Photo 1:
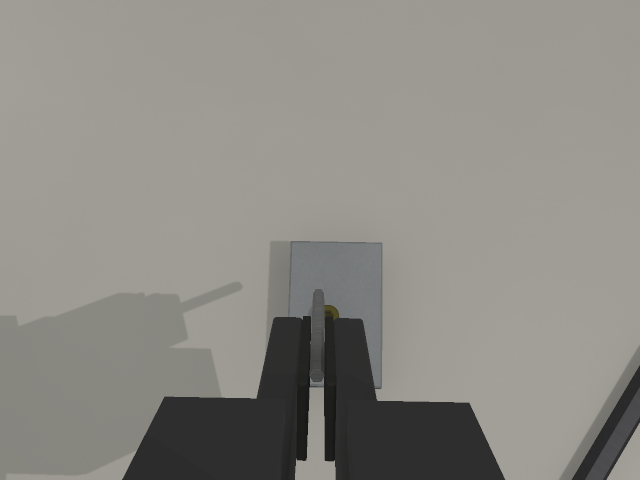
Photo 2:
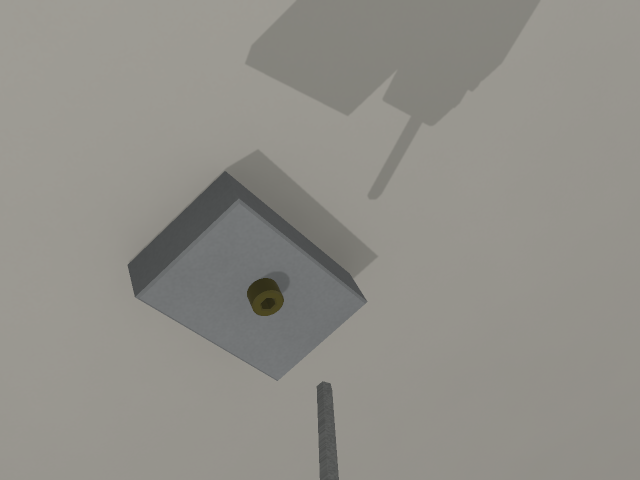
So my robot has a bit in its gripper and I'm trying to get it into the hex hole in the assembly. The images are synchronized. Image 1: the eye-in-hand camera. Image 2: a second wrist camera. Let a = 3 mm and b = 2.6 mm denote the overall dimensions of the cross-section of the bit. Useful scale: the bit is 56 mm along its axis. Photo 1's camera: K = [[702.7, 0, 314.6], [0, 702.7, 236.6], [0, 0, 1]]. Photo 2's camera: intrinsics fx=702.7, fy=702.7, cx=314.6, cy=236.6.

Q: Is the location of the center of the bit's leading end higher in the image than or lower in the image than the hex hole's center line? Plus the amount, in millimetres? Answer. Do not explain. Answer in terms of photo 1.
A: higher, 2.8 mm
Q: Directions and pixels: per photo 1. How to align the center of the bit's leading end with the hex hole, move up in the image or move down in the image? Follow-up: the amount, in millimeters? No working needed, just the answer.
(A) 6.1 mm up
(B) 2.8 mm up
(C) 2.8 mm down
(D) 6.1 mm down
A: C
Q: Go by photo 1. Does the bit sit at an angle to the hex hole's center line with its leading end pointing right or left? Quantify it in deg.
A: left, 1.4 degrees
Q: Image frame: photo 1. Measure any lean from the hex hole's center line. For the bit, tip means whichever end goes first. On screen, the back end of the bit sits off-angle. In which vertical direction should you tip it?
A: Up
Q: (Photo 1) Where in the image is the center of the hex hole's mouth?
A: [327, 315]
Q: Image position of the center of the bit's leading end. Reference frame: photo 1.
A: [318, 293]
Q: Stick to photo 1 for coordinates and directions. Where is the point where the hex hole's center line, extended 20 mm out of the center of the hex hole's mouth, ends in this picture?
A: [326, 306]
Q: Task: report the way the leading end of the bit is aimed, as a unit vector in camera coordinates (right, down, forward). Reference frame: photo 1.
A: [0.01, -0.21, 0.98]
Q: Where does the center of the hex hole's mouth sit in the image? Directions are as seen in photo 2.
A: [268, 304]
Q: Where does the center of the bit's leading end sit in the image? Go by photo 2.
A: [324, 387]
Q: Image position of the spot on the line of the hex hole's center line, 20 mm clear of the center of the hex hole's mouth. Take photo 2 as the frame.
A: [299, 371]
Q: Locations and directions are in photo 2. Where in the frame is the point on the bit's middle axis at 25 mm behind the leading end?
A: [329, 472]
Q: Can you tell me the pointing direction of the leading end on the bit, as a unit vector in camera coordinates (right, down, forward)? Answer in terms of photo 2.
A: [-0.01, -0.30, 0.95]
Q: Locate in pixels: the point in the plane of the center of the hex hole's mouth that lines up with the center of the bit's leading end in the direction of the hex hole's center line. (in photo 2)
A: [283, 303]
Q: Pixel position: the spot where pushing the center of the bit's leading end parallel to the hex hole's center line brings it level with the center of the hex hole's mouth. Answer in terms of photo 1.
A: [321, 306]
